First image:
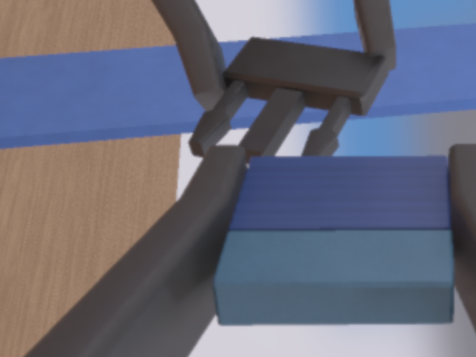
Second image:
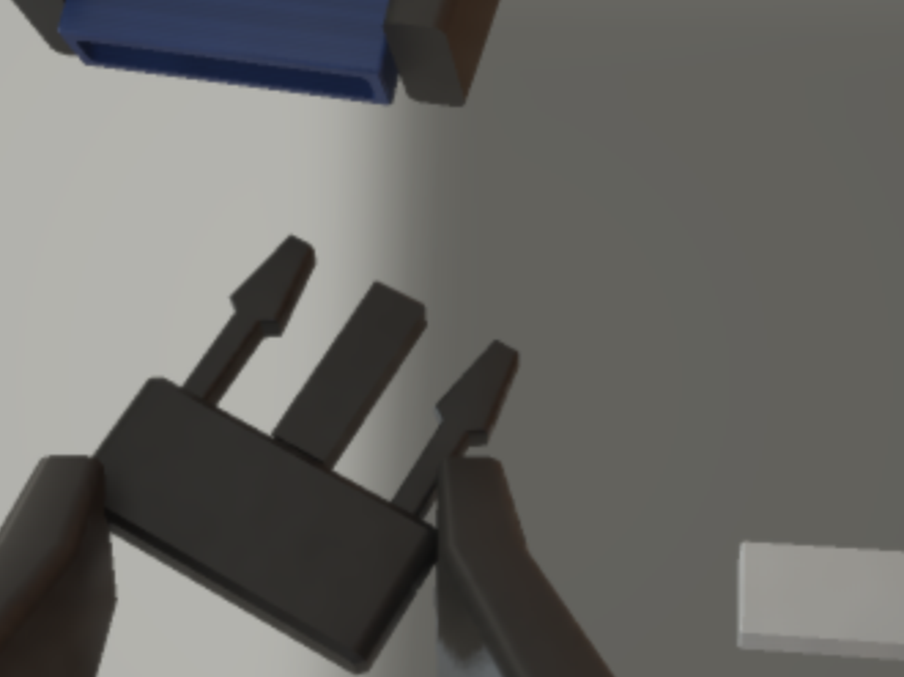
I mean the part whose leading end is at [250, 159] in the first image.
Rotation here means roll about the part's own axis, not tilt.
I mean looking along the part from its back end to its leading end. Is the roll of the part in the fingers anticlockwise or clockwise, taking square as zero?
anticlockwise
